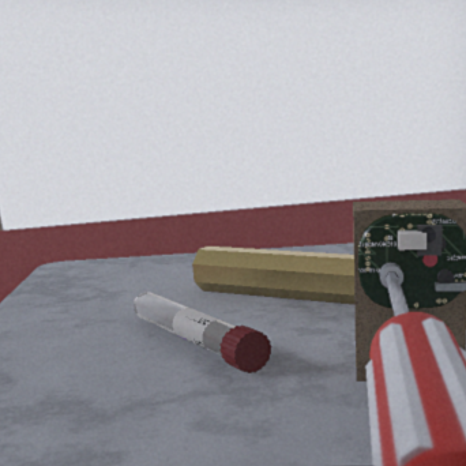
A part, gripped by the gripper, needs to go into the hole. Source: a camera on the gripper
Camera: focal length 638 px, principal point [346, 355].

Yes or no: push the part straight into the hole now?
Yes. It's lined up and straight, so slide it straight in.
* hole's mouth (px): [391, 277]
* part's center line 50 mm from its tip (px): [404, 322]
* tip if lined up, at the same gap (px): [391, 277]
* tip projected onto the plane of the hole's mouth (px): [391, 277]
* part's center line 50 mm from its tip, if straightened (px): [405, 322]
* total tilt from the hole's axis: 0°
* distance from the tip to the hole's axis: 0.1 mm
